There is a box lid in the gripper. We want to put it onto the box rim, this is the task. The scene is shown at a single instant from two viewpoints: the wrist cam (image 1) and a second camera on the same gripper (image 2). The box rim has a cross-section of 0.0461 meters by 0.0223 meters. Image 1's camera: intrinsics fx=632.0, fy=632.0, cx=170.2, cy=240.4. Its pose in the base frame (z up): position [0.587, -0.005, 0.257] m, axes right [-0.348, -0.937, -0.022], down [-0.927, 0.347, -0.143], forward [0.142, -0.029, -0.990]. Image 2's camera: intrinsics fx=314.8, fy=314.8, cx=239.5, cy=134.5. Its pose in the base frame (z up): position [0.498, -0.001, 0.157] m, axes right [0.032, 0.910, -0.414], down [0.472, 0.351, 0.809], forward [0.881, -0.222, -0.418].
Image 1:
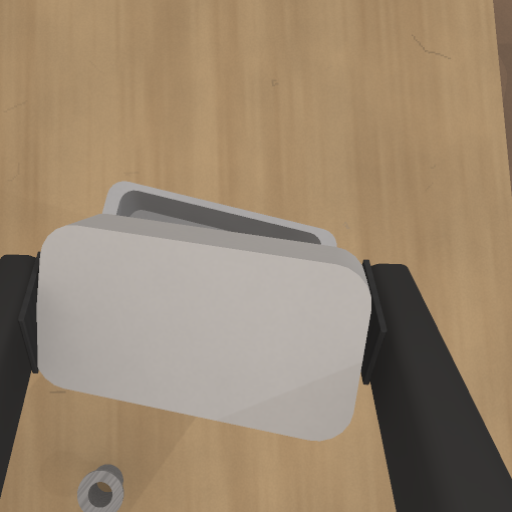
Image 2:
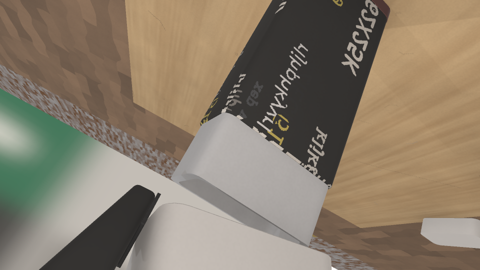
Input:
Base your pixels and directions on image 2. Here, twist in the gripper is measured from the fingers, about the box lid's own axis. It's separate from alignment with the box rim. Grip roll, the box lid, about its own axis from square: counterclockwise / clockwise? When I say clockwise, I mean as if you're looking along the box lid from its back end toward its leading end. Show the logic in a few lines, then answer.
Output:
Across its leading end, its midline runs from (149, 216) to (307, 268)
Square in the fingers, that would run from (146, 219) to (312, 266)
So it's rolled about 5° clockwise
Final answer: clockwise

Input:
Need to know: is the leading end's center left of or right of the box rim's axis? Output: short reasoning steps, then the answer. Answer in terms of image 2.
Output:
Leading end at (236, 245), box rim at (238, 212)
Gap along the axis ≈ 10.4 mm
Pushed straight on, it lands at (250, 211)
Its miss has a component of 10.3 px right
Scale that way ≈ 3.28 px/mm
Offset = 10.3 / 3.28 = 3.1 mm
Final answer: right

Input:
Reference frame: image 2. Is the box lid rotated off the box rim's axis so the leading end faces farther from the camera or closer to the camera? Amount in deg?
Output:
farther, 14°

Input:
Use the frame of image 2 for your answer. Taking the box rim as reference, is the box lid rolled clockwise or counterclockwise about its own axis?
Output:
counterclockwise

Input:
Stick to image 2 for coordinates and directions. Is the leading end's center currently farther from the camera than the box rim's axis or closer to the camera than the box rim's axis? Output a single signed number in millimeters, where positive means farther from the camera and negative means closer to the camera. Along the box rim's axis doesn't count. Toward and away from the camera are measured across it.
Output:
-8.8

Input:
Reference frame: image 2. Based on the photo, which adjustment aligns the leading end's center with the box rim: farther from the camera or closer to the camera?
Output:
farther

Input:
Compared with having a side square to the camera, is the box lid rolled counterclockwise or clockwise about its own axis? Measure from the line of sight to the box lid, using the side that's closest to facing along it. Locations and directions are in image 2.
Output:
clockwise

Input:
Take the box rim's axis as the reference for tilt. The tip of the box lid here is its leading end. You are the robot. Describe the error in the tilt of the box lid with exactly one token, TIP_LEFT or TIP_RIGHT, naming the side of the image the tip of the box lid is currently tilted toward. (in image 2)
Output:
TIP_LEFT
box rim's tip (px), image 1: (211, 259)
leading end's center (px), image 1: (208, 305)
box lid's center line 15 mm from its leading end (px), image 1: (190, 330)
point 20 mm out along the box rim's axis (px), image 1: (216, 245)
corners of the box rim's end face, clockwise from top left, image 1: (111, 177), (340, 233), (315, 345), (82, 286)
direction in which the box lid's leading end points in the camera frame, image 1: [0.24, -0.16, 0.96]
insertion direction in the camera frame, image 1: [0.02, 0.14, 0.99]
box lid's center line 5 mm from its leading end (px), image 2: (233, 263)
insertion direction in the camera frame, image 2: [0.41, -0.81, 0.42]
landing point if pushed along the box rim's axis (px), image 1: (206, 307)
